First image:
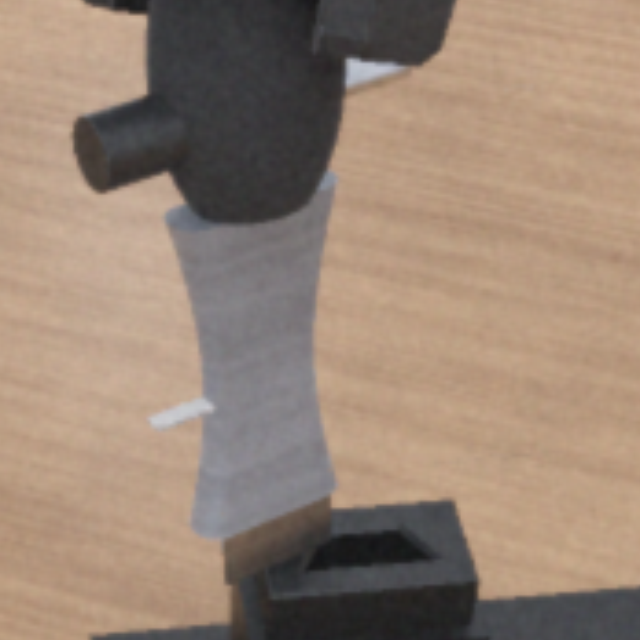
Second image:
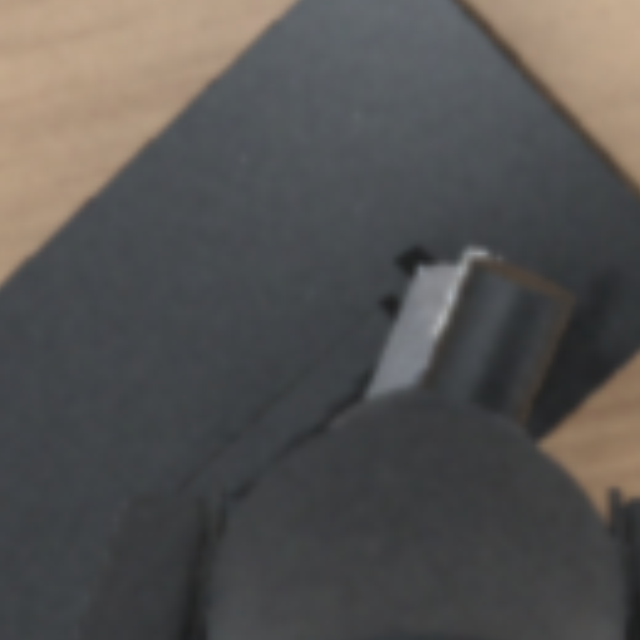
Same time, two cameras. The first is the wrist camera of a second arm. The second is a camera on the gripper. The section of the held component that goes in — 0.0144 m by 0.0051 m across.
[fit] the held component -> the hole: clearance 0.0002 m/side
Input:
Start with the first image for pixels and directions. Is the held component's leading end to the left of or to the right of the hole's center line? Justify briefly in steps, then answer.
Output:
Tip at [266, 553], hole at [365, 545]
Gap along the axis ≈ 1.4 mm
Pushed straight in, it lands at [265, 562]
Its miss has a component of 97.2 px to the left
Scale that way ≈ 8.69 px/mm
Offset = 97.2 / 8.69 = 11.2 mm
=> left
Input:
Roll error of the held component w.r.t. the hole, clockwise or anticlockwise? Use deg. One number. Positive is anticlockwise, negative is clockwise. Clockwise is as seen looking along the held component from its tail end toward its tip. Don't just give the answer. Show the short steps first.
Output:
Across its tip, its midline runs from [218, 574] to [312, 533]
Matched to the hole, that would run from [210, 561] to [322, 546]
So it's rolled about 25° anticlockwise
=> 25
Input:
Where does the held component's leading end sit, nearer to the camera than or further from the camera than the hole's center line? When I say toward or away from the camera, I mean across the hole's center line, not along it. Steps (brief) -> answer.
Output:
The first image: tip at [266, 553], hole at [365, 545]
The second image: tip at [417, 356], hole at [328, 460]
Let g be the gap along the axis, d the offset away from the first image's camera, and s the offset to the right in the first image
s ≈ -11.2 mm
In the first image it looks -2.1 mm out along the axis: 0.73 g + 0.68 d + 0.03 s = -2.1
In the second image it looks -0.7 mm across the axis (right is positive): 0.96 d - 0.29 s = -0.7
Solving: g = 1.4 mm, d = -4.1 mm
=> nearer
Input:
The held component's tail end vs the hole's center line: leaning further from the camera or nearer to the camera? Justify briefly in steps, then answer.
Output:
If it were straight, the held component would be seen about 46° from end-on
It's seen about 54° from end-on
Its tail end leans 54 - 46 = 8° further from the camera, so its tip points nearer to the camera
=> further
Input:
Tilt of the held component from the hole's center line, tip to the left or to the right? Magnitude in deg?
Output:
5° right
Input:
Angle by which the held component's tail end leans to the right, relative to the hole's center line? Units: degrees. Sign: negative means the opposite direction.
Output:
-5
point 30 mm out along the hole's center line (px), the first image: [393, 323]
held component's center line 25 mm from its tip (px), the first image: [258, 351]
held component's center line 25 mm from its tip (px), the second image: [416, 432]
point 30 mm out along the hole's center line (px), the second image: [248, 543]
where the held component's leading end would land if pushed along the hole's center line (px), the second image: [419, 353]
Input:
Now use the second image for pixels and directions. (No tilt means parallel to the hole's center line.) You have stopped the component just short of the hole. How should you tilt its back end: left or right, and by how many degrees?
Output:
Left, 8°
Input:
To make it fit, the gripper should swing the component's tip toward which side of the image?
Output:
Right
